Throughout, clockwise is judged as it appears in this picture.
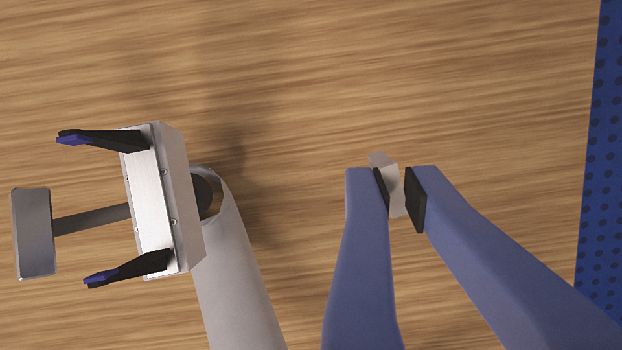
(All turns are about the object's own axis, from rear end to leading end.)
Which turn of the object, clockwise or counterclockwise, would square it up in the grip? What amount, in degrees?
Clockwise, 15°
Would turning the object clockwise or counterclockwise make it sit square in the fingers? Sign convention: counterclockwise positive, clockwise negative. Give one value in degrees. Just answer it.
-15
